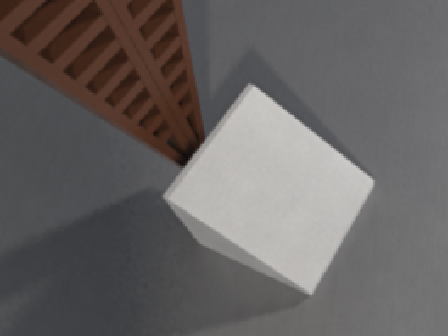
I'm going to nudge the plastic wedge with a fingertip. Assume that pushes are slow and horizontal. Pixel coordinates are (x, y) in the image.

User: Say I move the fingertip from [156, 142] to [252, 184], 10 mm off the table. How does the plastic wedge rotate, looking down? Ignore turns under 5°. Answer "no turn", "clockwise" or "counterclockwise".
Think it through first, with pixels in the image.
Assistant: In the image, it goes mostly right.
The center of mass is at [267, 190].
The push's line passes through the center of mass.
Pushing right, through the center of mass, slides it with almost no turn.
Answer: no turn
